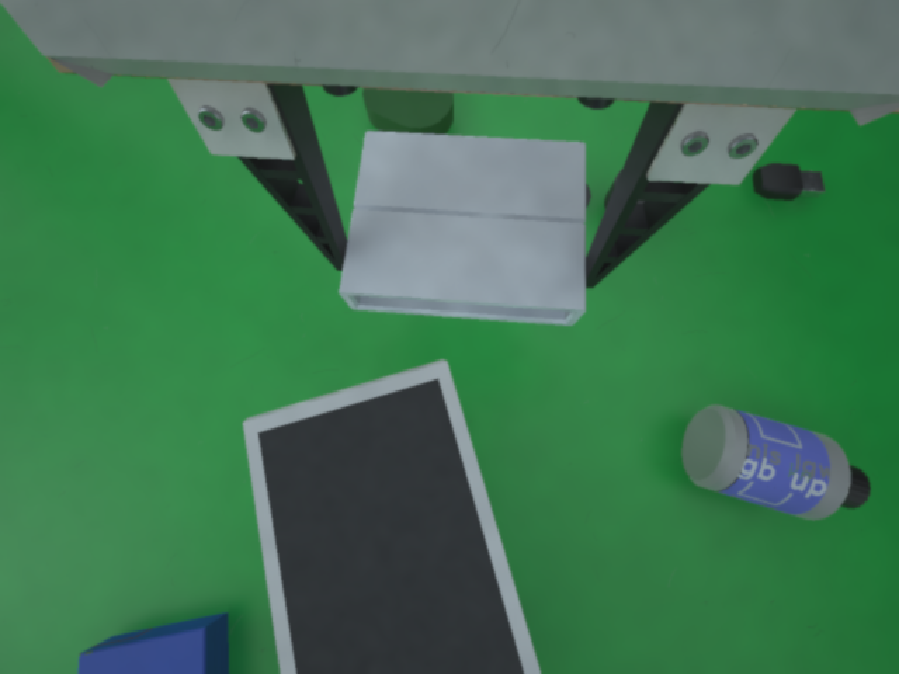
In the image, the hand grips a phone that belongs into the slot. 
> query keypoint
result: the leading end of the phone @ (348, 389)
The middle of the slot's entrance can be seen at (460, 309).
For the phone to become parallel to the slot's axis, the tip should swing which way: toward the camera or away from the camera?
Toward

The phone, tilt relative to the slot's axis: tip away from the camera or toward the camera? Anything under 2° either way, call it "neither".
Away
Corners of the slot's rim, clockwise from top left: (350, 296), (573, 312), (564, 322), (358, 307)
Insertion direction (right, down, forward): [0.09, -0.96, 0.25]

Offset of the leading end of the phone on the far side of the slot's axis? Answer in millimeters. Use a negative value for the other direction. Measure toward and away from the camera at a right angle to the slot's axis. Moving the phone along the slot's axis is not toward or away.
11.5
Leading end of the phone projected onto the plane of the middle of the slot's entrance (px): (360, 309)
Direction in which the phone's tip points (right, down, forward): [-0.28, -0.92, 0.26]

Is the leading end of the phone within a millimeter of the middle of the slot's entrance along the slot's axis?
No
